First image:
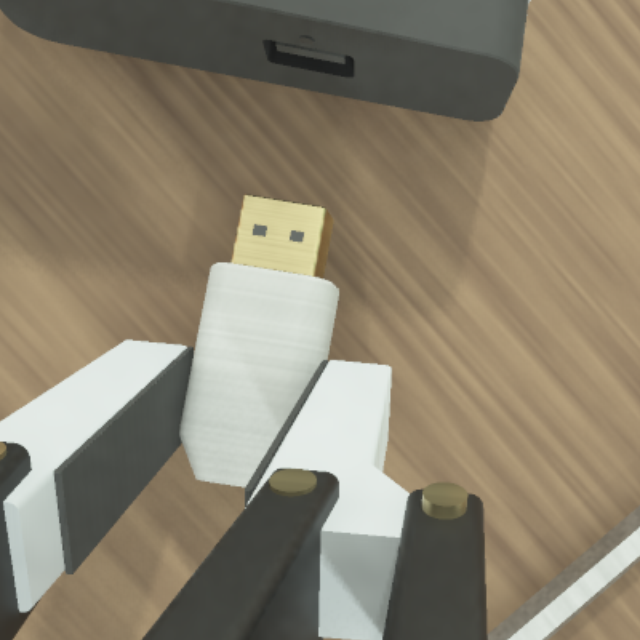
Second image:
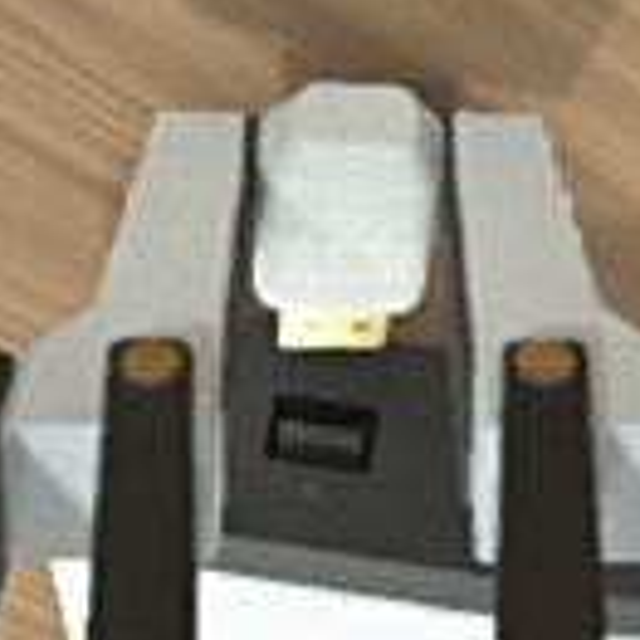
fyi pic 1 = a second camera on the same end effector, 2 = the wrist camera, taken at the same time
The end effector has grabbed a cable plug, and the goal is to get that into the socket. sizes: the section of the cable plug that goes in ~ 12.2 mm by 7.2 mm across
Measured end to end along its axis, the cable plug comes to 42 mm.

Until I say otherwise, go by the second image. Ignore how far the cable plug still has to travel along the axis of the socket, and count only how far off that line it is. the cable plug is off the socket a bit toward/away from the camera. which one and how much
away, 4 mm
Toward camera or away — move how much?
4 mm toward the camera.
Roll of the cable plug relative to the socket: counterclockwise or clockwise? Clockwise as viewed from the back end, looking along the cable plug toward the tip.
counterclockwise
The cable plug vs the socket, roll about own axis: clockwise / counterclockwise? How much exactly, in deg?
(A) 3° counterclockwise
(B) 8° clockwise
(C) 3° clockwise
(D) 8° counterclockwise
D
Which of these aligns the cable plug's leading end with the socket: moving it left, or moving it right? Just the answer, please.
left
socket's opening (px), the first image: (310, 59)
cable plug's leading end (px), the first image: (290, 206)
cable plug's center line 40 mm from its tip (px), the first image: (240, 473)
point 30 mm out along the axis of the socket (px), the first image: (280, 259)
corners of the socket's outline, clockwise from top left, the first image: (261, 38), (353, 56), (354, 79), (268, 62)
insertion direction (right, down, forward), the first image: [0.12, -0.99, 0.09]
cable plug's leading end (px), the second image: (332, 314)
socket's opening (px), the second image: (321, 433)
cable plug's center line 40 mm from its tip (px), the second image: (356, 122)
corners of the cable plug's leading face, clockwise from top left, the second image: (279, 281), (386, 284), (387, 347), (277, 344)
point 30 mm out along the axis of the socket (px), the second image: (326, 315)
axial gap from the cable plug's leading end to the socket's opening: 21 mm
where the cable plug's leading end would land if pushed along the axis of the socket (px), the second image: (328, 395)
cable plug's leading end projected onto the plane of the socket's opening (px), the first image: (310, 71)
